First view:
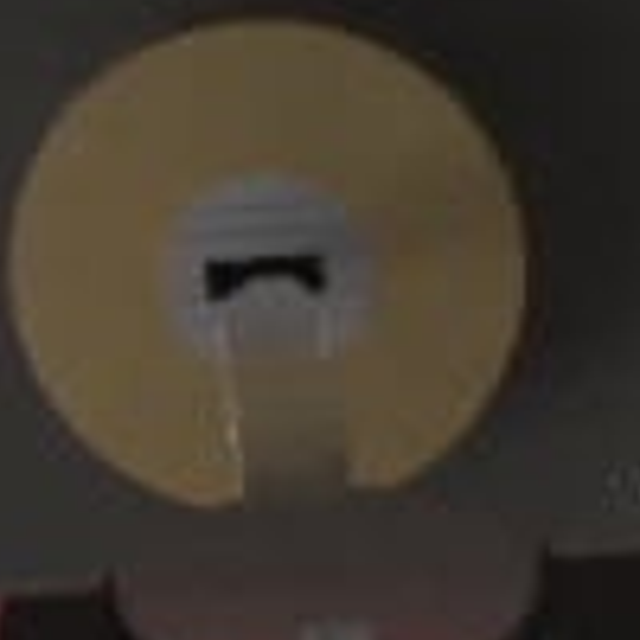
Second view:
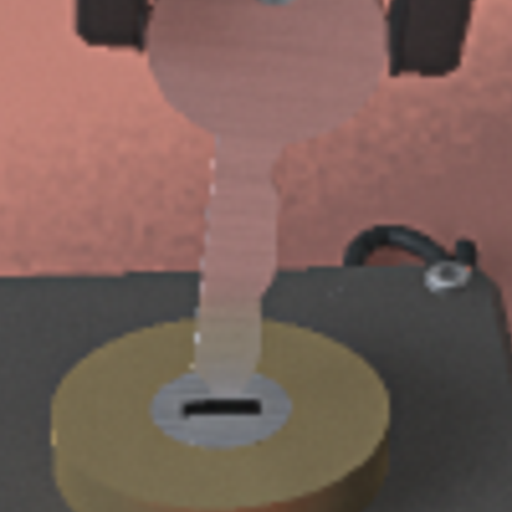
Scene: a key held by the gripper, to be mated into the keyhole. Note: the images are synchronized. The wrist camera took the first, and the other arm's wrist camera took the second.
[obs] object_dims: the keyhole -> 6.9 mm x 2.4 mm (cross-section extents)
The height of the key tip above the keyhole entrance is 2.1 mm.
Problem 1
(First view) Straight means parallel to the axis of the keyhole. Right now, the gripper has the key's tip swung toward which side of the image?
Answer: Left

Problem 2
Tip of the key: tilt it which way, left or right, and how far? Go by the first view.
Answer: 7° to the right

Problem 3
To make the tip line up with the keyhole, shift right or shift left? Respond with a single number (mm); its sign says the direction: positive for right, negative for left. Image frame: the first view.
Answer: -0.6

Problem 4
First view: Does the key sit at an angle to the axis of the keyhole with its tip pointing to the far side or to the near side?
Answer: near side
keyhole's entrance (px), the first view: [265, 276]
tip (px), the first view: [272, 292]
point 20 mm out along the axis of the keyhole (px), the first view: [247, 387]
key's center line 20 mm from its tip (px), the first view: [299, 446]
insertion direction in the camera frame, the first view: [0.09, -0.33, 0.94]
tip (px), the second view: [226, 390]
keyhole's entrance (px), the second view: [221, 407]
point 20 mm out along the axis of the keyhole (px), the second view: [216, 211]
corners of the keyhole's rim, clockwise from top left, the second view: [181, 401], [259, 398], [260, 413], [182, 416]
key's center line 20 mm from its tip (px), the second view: [247, 207]
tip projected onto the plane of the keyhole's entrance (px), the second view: [227, 409]
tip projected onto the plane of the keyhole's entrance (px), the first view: [274, 281]
